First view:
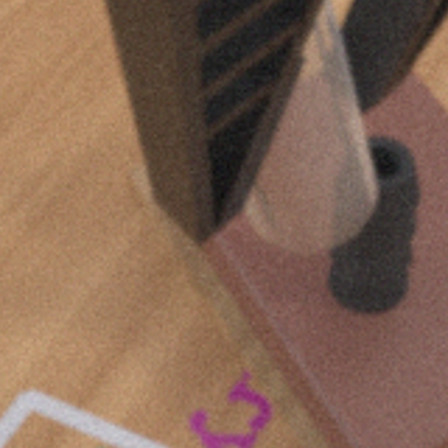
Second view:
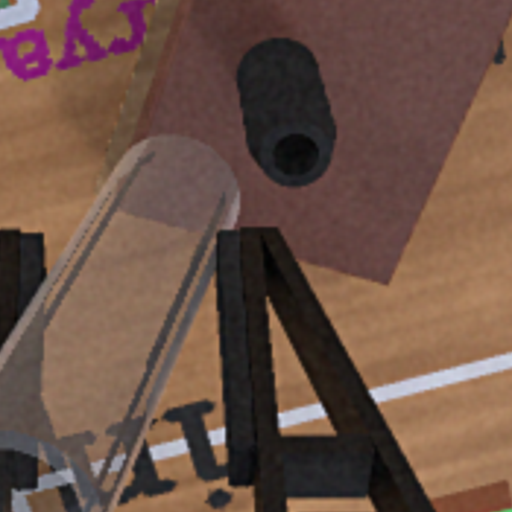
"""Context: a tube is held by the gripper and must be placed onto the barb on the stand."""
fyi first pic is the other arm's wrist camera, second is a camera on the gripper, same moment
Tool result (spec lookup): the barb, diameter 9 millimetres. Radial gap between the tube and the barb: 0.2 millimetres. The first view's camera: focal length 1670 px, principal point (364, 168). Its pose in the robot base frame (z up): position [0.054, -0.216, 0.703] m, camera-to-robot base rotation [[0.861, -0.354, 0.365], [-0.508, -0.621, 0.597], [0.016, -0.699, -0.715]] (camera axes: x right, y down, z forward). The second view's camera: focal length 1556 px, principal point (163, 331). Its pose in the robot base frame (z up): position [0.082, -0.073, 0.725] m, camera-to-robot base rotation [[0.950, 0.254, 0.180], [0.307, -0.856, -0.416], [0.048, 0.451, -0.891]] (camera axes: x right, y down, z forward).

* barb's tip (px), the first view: (380, 162)
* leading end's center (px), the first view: (311, 196)
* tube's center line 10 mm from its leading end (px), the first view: (294, 139)
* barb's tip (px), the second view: (295, 154)
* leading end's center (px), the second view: (175, 194)
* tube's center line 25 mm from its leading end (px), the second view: (111, 317)
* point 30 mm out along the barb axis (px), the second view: (331, 312)
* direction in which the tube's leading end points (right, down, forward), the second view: [0.21, -0.47, 0.86]
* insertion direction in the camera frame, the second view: [-0.02, -0.52, 0.85]
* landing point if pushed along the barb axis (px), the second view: (174, 168)
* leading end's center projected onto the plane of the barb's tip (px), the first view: (309, 235)
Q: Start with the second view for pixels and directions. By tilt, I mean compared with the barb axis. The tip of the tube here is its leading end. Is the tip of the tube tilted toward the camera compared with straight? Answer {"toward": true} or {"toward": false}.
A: {"toward": false}
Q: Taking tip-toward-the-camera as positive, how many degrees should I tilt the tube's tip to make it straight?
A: 4.6 degrees
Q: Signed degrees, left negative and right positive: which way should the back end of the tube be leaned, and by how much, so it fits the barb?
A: +12.9°
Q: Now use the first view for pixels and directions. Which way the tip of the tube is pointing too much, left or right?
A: It points too much to the right.
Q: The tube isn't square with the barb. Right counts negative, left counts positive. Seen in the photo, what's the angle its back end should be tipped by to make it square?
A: -10.3°
